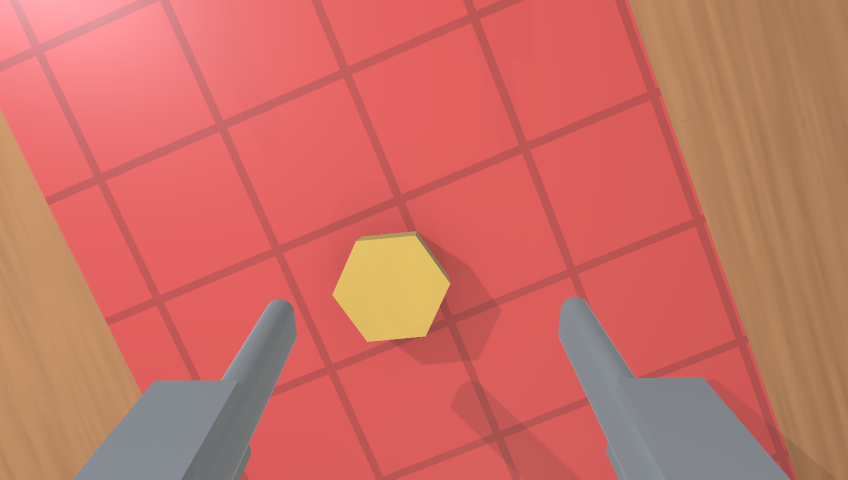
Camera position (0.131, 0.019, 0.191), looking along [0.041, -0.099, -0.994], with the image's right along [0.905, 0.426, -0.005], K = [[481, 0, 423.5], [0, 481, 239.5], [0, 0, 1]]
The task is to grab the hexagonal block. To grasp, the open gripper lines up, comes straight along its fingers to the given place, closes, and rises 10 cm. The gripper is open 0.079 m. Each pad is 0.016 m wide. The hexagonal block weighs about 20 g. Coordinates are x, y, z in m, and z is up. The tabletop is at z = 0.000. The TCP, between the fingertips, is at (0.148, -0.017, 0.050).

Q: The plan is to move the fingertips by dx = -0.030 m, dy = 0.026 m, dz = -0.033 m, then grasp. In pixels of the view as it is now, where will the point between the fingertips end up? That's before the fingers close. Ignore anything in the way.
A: (381, 199)

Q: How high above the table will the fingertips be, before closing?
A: 0.018 m

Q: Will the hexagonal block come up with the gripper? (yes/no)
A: no
